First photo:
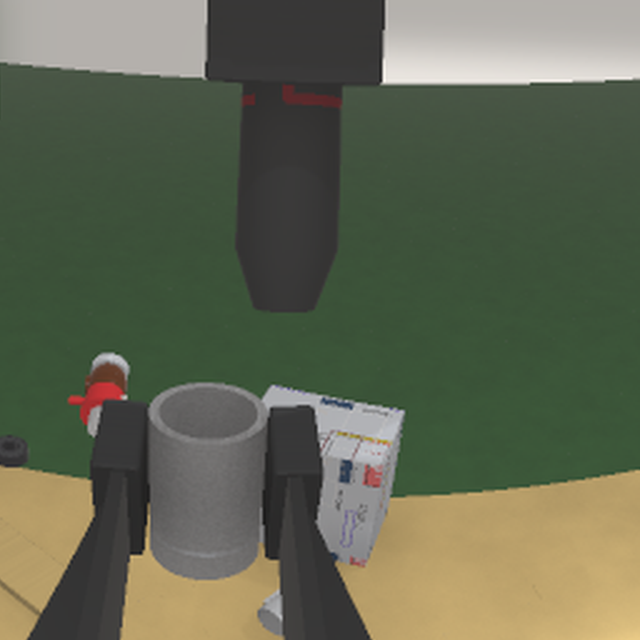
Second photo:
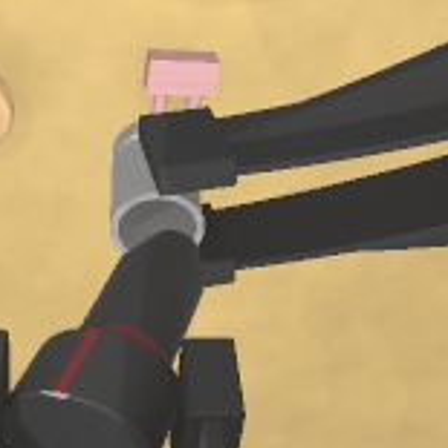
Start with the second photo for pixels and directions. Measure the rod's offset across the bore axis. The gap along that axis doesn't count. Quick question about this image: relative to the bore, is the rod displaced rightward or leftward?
It's displaced rightward.
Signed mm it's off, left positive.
-2.9 mm
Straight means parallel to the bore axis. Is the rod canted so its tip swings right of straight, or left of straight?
Right
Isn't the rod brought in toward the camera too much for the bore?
Yes
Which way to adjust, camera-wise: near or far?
Far.
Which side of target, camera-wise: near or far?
Near.
